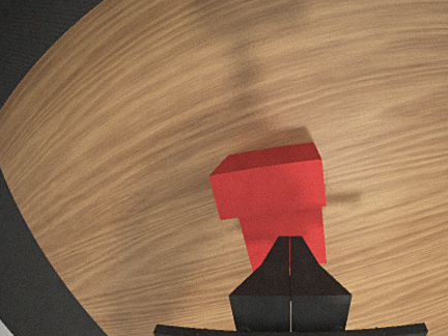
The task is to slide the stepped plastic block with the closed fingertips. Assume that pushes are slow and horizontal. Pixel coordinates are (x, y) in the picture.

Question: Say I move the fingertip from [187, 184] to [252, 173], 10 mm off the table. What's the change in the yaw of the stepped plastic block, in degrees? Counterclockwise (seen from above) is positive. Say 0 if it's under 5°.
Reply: -19
